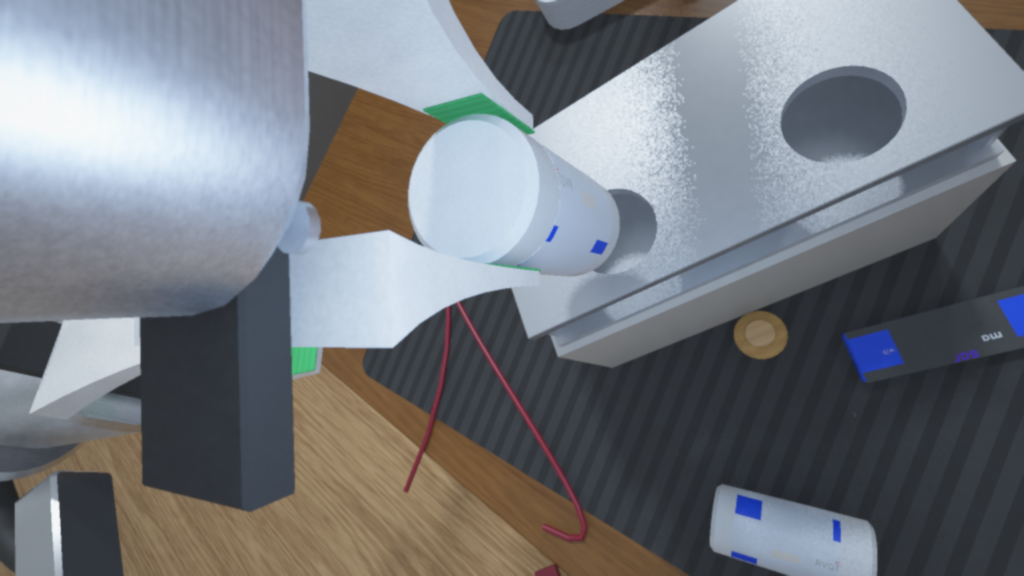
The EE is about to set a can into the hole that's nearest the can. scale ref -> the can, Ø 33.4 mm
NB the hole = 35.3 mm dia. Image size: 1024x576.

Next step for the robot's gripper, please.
Swing the can's back end 11° up in the image, pivoting on its lower end. Move the can 4.6 mm right and 8.5 mm up in the image. Then push it straight in.

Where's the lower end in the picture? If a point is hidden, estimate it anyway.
[572, 227]

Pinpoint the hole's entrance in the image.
[611, 230]

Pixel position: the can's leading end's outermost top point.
[568, 184]

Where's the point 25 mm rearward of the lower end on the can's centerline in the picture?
[542, 217]

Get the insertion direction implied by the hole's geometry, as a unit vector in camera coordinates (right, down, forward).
[0.46, 0.20, 0.87]

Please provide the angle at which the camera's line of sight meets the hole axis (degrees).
24

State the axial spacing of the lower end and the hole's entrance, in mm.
32.8

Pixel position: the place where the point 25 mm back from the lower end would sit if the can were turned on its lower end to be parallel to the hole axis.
[542, 201]

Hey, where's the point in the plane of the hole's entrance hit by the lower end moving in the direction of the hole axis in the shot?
[601, 252]
